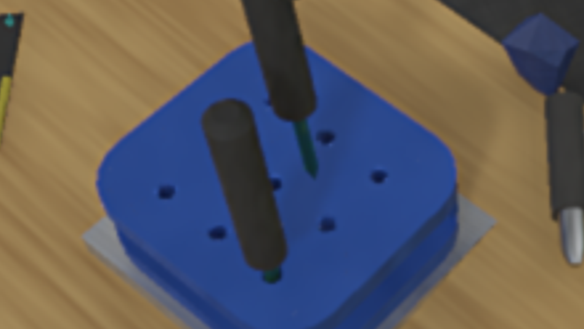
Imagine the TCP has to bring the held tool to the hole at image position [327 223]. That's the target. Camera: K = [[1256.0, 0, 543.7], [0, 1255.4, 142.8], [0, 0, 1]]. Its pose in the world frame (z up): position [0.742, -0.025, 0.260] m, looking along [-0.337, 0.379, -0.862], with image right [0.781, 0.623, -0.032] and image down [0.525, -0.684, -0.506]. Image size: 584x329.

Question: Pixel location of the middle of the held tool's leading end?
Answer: (314, 178)

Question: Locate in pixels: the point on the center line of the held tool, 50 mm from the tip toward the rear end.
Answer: (272, 18)

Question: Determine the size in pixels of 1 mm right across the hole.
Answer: 4.8

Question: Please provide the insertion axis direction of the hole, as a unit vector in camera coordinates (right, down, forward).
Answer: [-0.03, 0.58, 0.82]

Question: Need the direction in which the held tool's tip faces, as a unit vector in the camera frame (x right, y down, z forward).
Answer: [0.00, 0.59, 0.81]

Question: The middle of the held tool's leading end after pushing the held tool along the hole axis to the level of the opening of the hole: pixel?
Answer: (317, 193)

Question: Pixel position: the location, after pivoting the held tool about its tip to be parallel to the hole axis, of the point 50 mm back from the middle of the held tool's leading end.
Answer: (282, 22)

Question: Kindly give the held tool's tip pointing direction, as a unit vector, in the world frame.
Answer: [0.04, -0.10, -0.99]

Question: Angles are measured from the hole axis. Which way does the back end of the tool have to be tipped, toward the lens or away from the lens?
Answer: Toward the lens

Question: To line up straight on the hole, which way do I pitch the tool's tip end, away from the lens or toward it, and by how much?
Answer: Away from the lens, 1.6°

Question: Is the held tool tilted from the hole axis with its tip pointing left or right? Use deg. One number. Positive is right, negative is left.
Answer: +1.9

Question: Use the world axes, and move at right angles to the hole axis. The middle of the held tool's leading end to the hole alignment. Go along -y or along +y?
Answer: -y

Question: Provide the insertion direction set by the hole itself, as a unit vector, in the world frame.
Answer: [0.00, -0.11, -0.99]

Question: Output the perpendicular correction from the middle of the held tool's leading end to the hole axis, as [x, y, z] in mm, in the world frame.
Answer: [6.7, -4.1, 0.4]

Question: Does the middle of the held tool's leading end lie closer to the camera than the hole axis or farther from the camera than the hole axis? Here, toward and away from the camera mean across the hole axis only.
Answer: farther

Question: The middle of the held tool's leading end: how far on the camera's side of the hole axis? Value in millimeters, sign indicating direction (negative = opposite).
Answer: -7.8

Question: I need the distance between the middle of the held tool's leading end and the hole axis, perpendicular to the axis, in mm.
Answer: 7.8 mm
